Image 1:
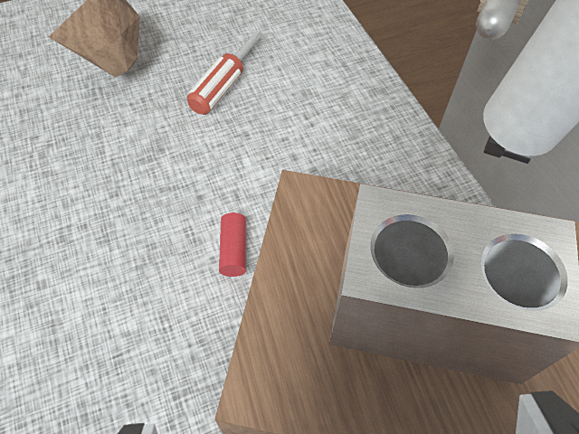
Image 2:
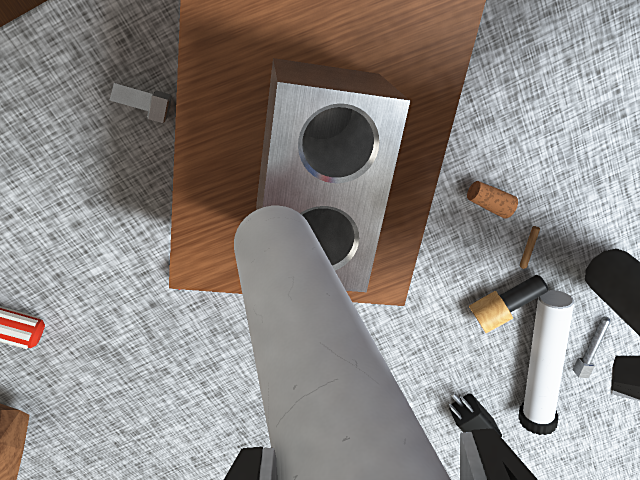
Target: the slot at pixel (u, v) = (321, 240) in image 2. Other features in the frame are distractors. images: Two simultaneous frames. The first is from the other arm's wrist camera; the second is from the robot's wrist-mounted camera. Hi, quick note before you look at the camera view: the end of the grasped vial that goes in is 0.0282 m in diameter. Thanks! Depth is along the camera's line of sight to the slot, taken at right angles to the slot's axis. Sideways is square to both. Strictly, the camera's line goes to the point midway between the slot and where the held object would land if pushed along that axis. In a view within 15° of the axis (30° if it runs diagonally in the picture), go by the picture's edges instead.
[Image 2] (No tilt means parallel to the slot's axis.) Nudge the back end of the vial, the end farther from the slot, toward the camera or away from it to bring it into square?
Away from it
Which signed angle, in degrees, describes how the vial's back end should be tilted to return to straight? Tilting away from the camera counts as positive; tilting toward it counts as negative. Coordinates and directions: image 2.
+2.8°
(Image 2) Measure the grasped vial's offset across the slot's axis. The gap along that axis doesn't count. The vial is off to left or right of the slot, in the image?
Left
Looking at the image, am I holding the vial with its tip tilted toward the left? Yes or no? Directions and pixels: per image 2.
Yes
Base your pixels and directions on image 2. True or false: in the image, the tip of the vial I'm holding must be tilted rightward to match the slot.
True
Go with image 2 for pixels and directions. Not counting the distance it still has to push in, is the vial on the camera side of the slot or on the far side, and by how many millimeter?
On the camera side, 31.8 mm.
